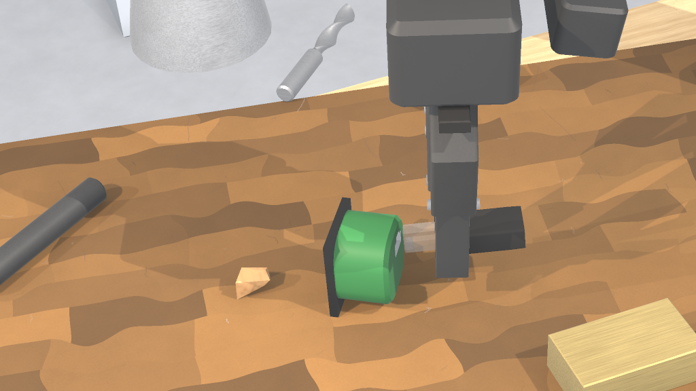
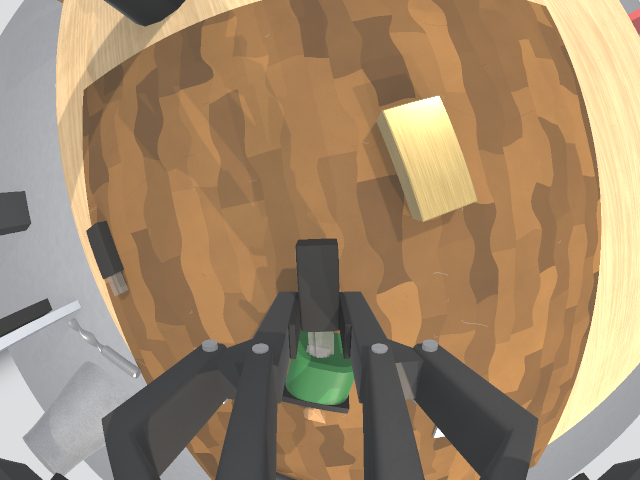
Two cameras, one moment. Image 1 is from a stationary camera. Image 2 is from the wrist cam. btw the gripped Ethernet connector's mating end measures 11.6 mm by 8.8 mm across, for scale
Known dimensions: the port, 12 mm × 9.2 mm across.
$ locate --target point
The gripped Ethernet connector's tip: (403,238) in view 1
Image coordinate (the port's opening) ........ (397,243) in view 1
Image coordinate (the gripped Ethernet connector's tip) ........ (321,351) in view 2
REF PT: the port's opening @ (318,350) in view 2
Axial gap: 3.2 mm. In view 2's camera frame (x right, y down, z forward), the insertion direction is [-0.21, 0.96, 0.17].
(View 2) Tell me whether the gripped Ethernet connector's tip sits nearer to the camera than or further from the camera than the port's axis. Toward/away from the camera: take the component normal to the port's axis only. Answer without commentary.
nearer
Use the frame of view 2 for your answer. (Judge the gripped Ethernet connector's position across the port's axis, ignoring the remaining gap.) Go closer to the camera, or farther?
Farther.
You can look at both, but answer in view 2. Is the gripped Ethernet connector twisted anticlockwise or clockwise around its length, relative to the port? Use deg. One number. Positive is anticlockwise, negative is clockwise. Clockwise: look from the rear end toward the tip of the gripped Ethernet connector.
3
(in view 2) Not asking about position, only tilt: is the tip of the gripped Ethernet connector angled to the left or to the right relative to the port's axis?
right
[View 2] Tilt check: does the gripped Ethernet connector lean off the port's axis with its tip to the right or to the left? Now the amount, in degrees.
right, 14 degrees
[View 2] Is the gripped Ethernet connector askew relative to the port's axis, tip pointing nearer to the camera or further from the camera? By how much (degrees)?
further, 5 degrees
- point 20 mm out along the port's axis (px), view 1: (441,248)
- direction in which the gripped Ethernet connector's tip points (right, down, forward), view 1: [-0.99, 0.10, 0.07]
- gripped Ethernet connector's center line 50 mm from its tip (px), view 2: (317,251)
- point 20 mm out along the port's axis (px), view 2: (327,316)
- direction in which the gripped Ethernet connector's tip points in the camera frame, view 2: [0.04, 0.98, 0.22]
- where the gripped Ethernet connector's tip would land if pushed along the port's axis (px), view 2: (320,356)
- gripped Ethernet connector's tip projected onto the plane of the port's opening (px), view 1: (397,238)
